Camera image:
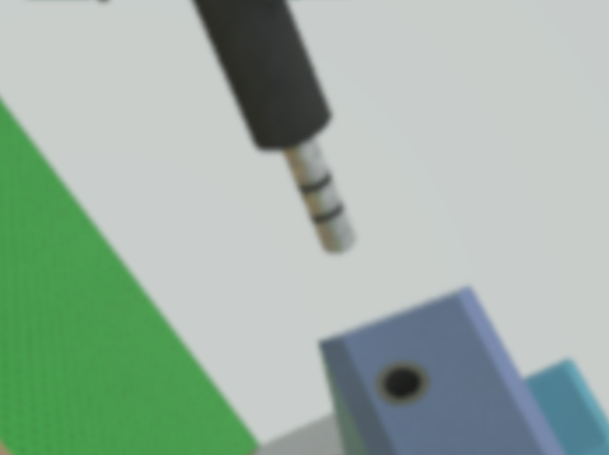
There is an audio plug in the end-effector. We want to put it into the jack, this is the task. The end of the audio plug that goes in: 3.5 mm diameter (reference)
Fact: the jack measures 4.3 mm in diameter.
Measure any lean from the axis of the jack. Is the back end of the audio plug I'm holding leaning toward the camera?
No.
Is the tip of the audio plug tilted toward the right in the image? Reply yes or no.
yes
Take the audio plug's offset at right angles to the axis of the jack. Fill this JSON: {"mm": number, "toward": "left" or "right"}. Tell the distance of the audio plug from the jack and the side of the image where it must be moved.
{"mm": 4, "toward": "right"}
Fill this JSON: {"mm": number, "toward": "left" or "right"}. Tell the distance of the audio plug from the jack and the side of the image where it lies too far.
{"mm": 4, "toward": "left"}
